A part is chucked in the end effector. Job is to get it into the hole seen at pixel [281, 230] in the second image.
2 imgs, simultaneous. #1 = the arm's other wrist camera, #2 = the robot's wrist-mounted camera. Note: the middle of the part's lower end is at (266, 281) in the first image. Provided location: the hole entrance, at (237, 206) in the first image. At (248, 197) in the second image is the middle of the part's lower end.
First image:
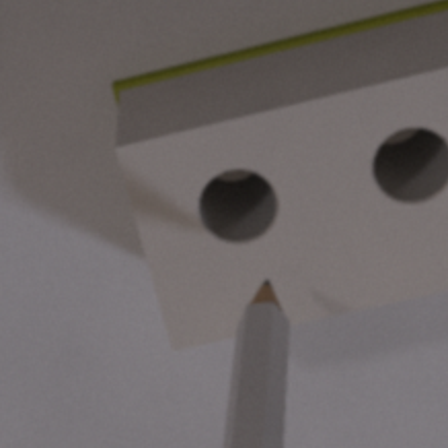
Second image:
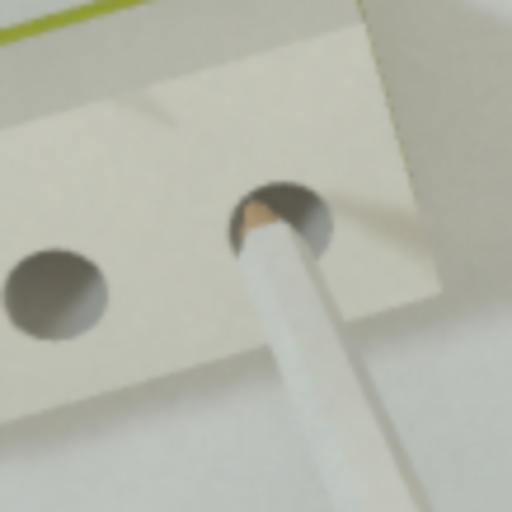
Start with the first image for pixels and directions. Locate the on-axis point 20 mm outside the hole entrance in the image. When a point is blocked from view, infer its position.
(243, 260)
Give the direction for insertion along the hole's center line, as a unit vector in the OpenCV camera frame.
[0.05, -0.42, 0.91]
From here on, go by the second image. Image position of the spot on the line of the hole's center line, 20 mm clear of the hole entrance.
(298, 310)
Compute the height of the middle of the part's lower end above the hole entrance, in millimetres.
8.8 mm
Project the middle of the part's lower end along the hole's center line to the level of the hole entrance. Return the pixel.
(242, 165)
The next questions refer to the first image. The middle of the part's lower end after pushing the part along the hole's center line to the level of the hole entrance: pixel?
(263, 257)
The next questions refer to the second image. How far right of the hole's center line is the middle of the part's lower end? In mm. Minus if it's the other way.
-2.9
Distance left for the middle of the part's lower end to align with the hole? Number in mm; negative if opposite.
-2.9
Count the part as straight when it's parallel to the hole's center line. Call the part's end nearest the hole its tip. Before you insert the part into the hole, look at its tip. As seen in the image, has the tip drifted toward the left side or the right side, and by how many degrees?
The left side, 6 degrees
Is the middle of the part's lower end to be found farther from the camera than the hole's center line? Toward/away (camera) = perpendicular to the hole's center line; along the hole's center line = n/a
no
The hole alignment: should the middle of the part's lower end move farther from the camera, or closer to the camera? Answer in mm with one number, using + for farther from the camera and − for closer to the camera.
9.3
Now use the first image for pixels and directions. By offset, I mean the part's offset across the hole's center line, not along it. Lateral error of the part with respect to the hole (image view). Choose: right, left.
Right
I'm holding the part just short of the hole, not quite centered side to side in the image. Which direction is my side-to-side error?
Rightward.
